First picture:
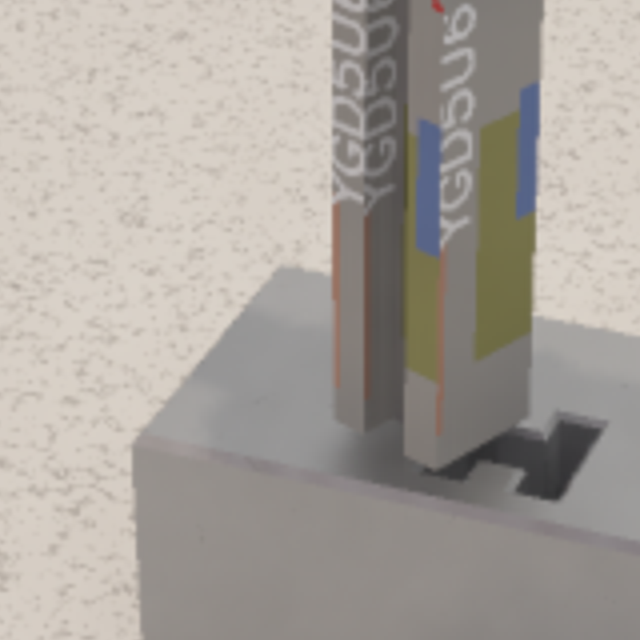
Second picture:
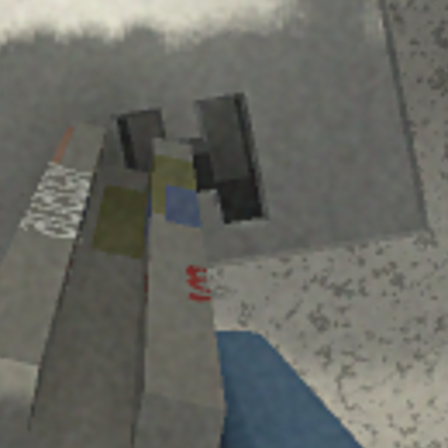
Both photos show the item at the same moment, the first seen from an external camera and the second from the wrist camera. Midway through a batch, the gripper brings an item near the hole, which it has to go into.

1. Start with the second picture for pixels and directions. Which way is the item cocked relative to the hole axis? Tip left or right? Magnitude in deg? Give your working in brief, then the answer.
Tip at [119, 190]
50 mm back along its center line: [104, 277]
If it were straight, that would be at [107, 288]
The difference has a component of 3.0 px left
At about 7.73 px/mm, that's 3.0 / 7.73 = 0.4 mm
Its back end leans asin(0.4 / 50) = 0° that way
=> 0°
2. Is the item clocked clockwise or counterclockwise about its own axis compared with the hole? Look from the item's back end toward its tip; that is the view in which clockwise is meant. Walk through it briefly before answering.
Across its tip, its midline runs from [59, 178] to [179, 203]
Matched to the hole, that would run from [60, 200] to [179, 180]
So it's rolled about 22° clockwise
=> clockwise
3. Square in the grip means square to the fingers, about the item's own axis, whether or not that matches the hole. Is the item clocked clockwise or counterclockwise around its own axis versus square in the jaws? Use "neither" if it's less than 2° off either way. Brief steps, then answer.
Across its tip, its midline runs from [59, 178] to [179, 203]
Square in the fingers, that would run from [59, 187] to [180, 193]
So it's rolled about 9° clockwise
=> clockwise
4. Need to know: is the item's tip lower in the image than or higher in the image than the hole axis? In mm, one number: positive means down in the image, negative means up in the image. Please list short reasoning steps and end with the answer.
Tip at [119, 190], hole at [189, 169]
Gap along the axis ≈ 2.5 mm
Pushed straight in, it lands at [119, 187]
Its miss has a component of 20.0 px down in the image
Scale that way ≈ 5.62 px/mm
Offset = 20.0 / 5.62 = 3.6 mm
=> 3.6
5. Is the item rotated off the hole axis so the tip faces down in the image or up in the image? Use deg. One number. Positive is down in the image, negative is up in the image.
2
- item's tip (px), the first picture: [431, 418]
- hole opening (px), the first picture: [511, 445]
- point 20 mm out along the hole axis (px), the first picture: [514, 332]
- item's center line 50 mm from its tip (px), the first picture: [436, 118]
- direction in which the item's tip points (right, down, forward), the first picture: [-0.02, 0.85, 0.53]
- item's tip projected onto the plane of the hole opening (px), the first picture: [431, 432]
